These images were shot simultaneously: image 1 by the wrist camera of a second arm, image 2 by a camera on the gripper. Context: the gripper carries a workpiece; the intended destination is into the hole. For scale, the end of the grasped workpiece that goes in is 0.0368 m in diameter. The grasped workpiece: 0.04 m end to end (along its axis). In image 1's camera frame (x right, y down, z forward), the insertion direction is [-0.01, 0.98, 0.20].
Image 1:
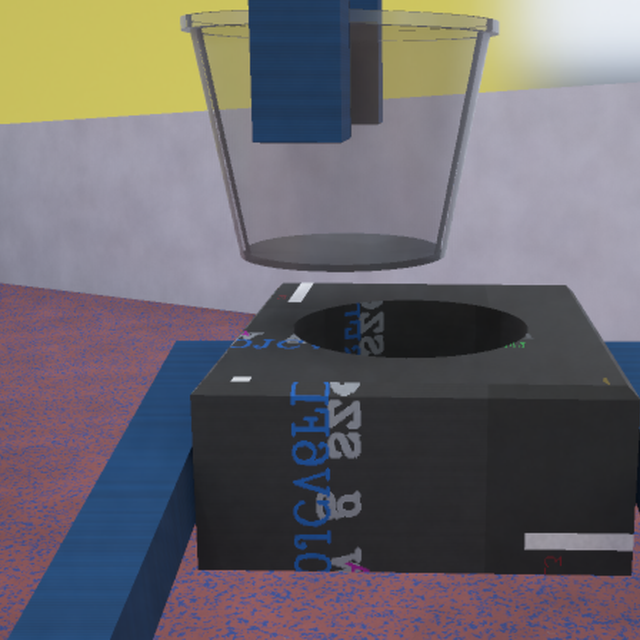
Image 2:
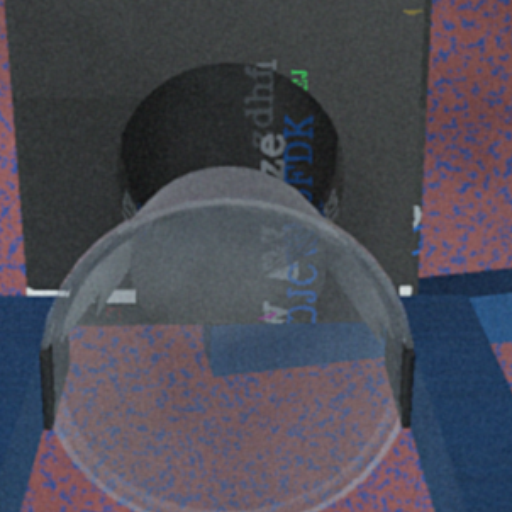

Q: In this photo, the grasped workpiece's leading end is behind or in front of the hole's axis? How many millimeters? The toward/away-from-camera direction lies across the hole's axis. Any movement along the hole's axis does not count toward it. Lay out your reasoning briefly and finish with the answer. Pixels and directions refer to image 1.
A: Image 1: leading end at (343, 252), hole at (410, 325)
Image 2: leading end at (228, 264), hole at (230, 175)
Let g be the gap along the axis, d the offset away from image 1's camera, and s the offset to the right in image 1
s ≈ -12.1 mm
In image 1 it looks 13.1 mm out along the axis: 0.97 g + 0.24 d + 0.01 s = 13.1
In image 2 it looks -0.3 mm across the axis (right is positive): -1.0 d - 0.08 s = -0.3
Solving: g = 13.3 mm, d = 1.3 mm
So: 1.3 mm behind
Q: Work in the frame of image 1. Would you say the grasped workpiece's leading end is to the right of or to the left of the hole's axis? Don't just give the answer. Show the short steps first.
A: Leading end at (343, 252), hole at (410, 325)
Gap along the axis ≈ 13.3 mm
Pushed straight in, it lands at (344, 324)
Its miss has a component of 66.0 px to the left
Scale that way ≈ 5.47 px/mm
Offset = 66.0 / 5.47 = 12.1 mm
So: Left
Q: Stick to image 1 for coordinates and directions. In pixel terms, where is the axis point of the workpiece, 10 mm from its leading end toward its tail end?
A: (343, 197)
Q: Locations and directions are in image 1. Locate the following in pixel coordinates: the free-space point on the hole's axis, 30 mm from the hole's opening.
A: (411, 160)
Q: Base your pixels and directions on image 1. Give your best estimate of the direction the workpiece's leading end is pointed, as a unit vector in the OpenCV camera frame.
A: [-0.01, 0.98, 0.20]
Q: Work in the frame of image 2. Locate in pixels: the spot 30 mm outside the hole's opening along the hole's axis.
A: (230, 236)
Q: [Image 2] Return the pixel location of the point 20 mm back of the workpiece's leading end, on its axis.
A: (228, 313)
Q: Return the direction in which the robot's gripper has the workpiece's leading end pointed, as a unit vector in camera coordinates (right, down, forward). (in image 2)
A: [-0.02, -0.34, 0.94]
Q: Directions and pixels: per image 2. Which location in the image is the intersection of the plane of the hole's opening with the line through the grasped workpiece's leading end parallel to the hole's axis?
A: (228, 236)
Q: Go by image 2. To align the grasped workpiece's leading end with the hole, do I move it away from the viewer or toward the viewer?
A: Toward
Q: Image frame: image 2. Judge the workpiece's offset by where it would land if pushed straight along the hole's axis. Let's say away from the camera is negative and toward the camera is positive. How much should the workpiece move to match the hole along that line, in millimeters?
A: +12.1 mm
